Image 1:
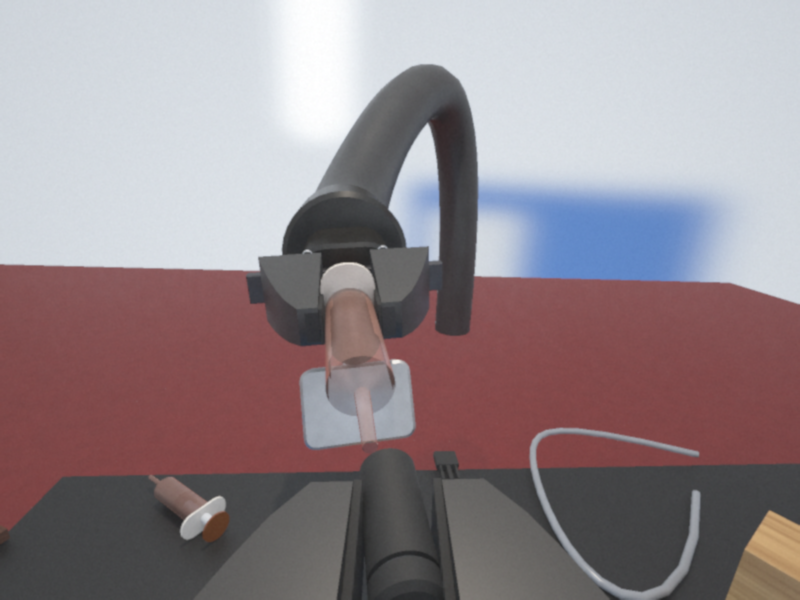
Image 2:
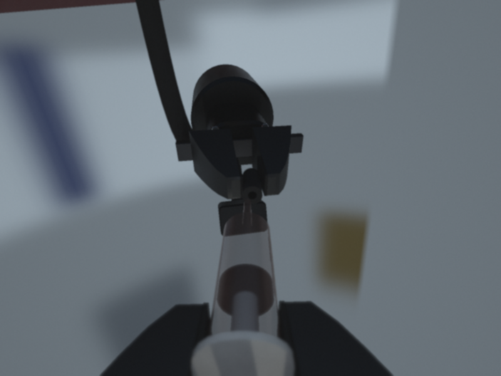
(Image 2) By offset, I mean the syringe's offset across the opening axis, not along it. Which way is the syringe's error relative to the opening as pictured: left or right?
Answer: Left
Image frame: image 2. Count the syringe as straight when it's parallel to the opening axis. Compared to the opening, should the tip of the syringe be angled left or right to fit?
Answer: Left.
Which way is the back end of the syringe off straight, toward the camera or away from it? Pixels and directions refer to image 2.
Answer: Away from the camera, by 2°.
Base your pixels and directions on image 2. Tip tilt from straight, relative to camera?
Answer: 2° toward the camera.
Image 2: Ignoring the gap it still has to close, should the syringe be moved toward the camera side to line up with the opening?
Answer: No
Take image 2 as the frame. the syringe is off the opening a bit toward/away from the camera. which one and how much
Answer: toward, 2 mm
